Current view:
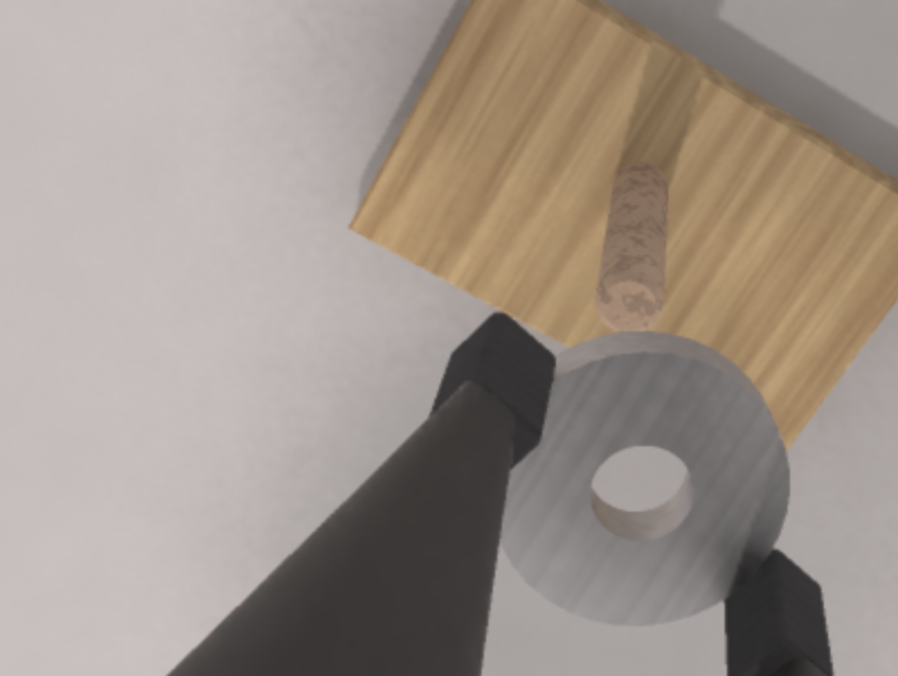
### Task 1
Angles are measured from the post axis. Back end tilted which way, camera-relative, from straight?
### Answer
Toward the camera.
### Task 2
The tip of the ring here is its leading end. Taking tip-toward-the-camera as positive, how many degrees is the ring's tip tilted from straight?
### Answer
-6 degrees
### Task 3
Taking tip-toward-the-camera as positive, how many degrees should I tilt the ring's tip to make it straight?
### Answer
6 degrees
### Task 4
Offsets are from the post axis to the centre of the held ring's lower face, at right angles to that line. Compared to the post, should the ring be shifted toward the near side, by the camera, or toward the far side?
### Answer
Toward the far side, 2.9 mm.
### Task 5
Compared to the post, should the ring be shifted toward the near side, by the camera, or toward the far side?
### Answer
Toward the far side, 2.9 mm.
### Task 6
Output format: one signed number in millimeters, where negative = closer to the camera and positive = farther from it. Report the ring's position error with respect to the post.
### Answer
-2.9
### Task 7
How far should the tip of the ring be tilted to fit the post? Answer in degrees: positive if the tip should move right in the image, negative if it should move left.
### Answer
+6°
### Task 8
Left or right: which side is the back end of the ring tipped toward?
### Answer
Right
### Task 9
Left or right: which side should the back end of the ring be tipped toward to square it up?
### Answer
Left
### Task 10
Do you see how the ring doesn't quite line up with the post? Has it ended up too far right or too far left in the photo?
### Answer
It's ended up too far right.
